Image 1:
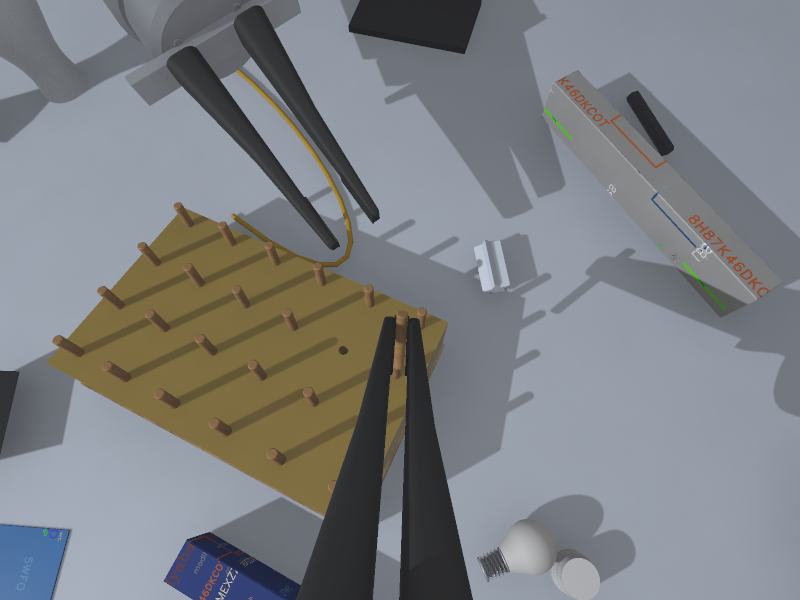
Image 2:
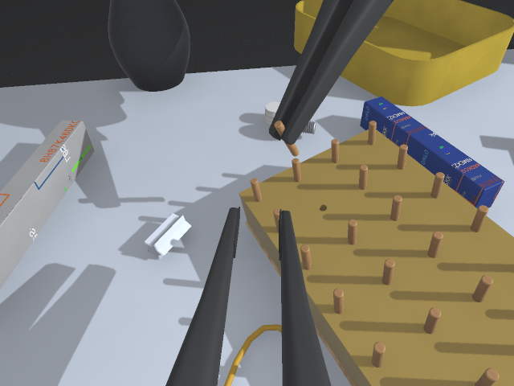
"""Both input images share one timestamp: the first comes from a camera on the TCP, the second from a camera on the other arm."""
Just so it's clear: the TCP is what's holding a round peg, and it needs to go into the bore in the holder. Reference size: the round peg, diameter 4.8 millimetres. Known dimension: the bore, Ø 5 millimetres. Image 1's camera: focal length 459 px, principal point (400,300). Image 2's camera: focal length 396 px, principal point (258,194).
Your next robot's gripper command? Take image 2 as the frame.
Swing the round peg's back end 13 deg to the right and 15 deg away from the viewer, pivoting on its tip. Shift the round peg 13 mm to the right and 29 mm toward the viewer. Then slide it straight in.
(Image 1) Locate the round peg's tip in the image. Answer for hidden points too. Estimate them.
(398,366)
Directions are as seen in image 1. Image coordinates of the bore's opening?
(343,350)
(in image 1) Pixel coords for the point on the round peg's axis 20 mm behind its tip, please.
(400,336)
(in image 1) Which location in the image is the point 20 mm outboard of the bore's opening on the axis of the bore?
(339,334)
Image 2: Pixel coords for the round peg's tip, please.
(295,153)
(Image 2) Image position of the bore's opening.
(322,207)
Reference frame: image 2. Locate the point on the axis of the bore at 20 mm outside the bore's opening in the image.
(321,185)
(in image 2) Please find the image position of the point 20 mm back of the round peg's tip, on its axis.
(285,136)
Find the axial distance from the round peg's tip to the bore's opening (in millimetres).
21
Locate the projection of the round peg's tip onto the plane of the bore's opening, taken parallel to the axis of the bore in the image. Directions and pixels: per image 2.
(298,176)
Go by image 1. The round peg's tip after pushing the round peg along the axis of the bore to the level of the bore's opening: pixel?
(398,379)
